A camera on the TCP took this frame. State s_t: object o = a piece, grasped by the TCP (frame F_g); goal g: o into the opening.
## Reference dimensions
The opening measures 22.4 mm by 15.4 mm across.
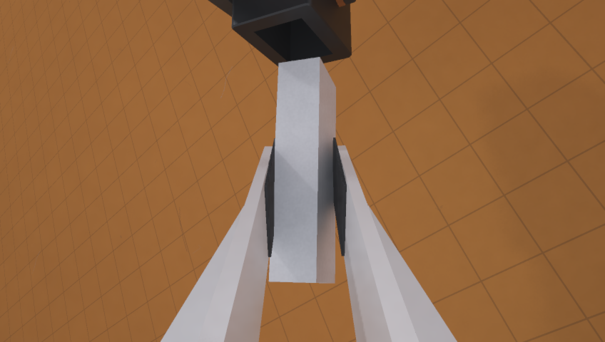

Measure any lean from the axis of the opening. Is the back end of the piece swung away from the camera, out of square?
No
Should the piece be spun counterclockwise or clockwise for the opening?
Counterclockwise
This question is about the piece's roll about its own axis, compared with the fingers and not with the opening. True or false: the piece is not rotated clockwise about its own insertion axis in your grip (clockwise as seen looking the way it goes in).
True
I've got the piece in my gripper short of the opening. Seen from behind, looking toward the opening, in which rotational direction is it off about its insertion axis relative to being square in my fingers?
Counter-clockwise
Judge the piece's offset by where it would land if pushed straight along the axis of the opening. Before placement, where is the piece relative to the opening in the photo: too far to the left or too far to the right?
It's too far to the right.
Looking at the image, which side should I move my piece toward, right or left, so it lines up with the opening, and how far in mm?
Left, 4 mm
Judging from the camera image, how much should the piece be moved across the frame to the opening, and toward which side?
4 mm toward the left
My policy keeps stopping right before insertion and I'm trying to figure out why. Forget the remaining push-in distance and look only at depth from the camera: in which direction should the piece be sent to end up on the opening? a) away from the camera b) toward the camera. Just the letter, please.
b
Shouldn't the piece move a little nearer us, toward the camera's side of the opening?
Yes
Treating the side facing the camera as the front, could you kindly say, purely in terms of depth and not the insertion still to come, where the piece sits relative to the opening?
Behind it
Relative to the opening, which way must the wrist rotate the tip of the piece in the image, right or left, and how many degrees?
Left, 2 degrees
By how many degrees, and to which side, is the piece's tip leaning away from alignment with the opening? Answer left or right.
2 degrees, right
